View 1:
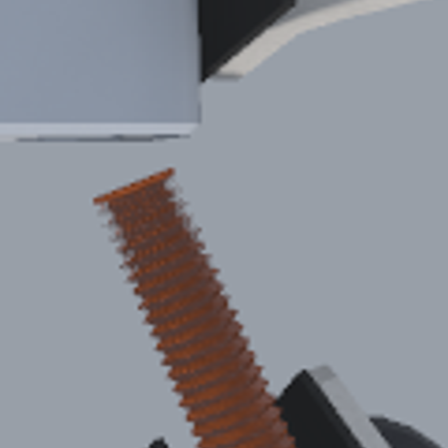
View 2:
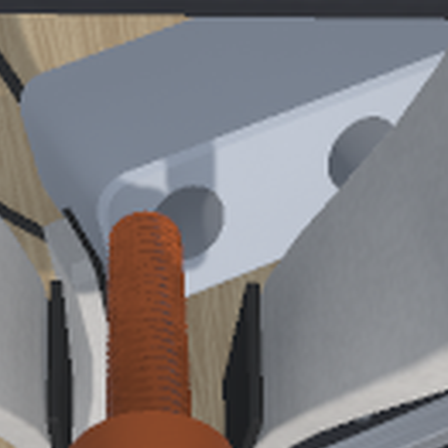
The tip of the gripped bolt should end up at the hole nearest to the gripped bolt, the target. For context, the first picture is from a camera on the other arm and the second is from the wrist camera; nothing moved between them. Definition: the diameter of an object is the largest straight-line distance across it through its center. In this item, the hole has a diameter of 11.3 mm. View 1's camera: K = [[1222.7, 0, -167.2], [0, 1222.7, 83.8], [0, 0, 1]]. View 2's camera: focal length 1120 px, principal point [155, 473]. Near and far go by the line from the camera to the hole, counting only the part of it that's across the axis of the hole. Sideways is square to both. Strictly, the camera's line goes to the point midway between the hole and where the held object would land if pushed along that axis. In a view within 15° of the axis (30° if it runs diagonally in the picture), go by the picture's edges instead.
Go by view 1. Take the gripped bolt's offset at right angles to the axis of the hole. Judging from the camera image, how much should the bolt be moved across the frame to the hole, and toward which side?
6.6 mm toward the left

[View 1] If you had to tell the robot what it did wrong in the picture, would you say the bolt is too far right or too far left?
I'd say it's too far right.

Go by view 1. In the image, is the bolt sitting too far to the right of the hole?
Yes

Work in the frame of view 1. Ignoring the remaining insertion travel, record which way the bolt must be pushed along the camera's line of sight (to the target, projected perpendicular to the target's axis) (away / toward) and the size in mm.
Toward, 4.9 mm

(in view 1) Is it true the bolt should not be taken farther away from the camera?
Yes

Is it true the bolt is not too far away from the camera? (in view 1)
No

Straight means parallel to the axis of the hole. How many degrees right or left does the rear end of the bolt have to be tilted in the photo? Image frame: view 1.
22° left.

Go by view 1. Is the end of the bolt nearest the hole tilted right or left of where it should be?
left
